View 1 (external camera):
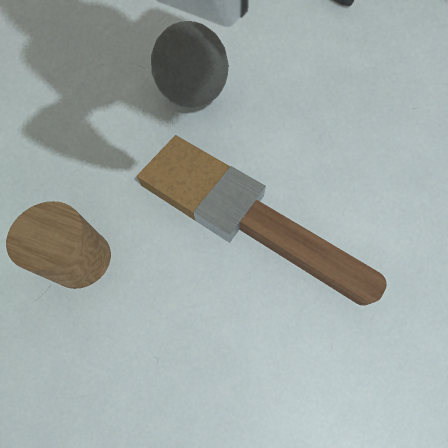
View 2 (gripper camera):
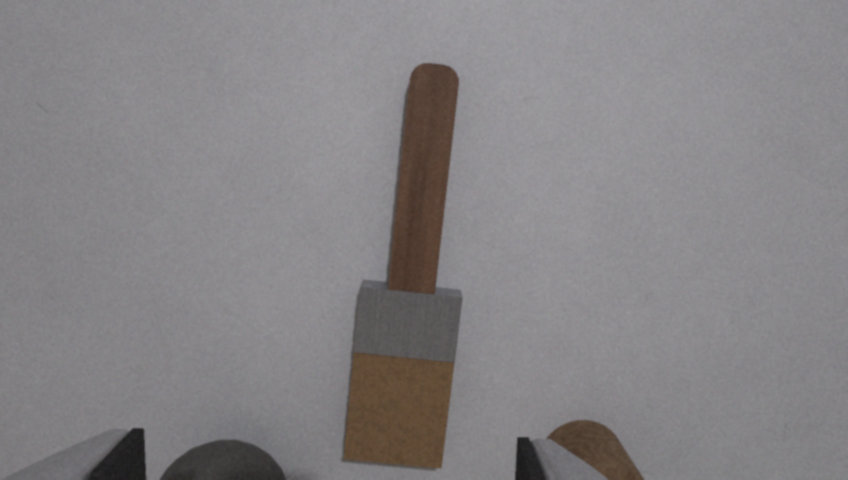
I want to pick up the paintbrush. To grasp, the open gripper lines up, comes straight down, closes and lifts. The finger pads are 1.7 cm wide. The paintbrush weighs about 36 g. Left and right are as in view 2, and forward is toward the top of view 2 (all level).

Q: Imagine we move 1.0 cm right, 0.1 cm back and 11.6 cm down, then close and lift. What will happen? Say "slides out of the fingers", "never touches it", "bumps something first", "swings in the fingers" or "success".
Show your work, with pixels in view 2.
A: Open fingertips: (299, 312) and (497, 317)
Their height above the table: 2.2 cm
Way in: clear.
Between the pads: nothing. They close 0.9 cm short of it.
Answer: never touches it

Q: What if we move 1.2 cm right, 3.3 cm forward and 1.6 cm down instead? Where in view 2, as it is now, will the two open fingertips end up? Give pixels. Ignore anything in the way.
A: (223, 286) and (562, 295)
